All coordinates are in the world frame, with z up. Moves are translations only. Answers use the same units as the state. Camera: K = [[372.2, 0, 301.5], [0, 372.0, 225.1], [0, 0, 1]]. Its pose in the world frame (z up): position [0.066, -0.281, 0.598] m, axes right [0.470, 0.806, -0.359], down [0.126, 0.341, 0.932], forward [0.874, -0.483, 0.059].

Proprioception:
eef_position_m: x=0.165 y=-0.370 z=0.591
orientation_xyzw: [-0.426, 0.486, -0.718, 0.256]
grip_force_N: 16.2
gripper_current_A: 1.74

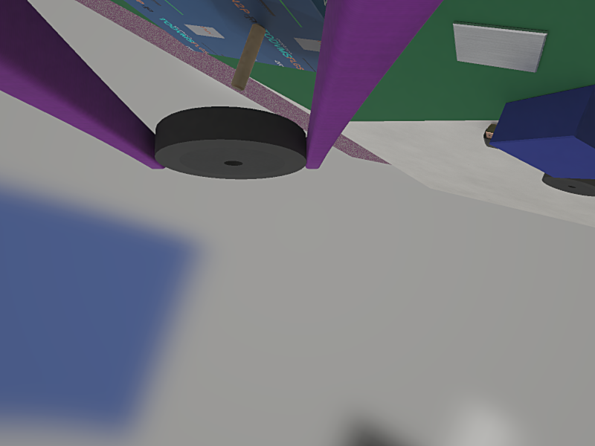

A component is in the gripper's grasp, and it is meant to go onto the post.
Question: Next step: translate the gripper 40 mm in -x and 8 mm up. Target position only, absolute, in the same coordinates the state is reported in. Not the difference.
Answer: x=0.125 y=-0.370 z=0.599
